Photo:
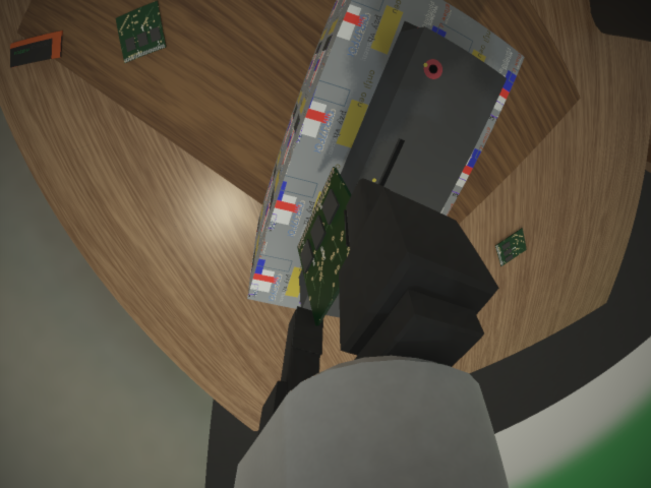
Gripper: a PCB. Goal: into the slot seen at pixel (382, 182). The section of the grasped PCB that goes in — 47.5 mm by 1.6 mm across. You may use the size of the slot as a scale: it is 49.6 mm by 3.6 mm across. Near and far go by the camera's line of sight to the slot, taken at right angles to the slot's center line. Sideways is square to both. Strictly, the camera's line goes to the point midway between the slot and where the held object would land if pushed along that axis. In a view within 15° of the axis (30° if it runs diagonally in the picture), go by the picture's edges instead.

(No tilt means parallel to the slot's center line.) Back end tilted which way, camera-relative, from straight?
Away from the camera.
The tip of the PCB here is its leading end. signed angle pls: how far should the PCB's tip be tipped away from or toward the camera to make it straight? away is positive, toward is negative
+8°
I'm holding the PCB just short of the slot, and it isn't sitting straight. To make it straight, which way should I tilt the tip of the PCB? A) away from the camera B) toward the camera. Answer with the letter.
A
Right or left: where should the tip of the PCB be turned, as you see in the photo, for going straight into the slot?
right
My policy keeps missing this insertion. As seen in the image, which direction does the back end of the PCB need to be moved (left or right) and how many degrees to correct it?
Left, 3 degrees
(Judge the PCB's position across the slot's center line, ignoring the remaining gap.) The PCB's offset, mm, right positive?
-35.9 mm
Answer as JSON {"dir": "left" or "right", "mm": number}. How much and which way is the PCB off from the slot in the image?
{"dir": "left", "mm": 35.9}
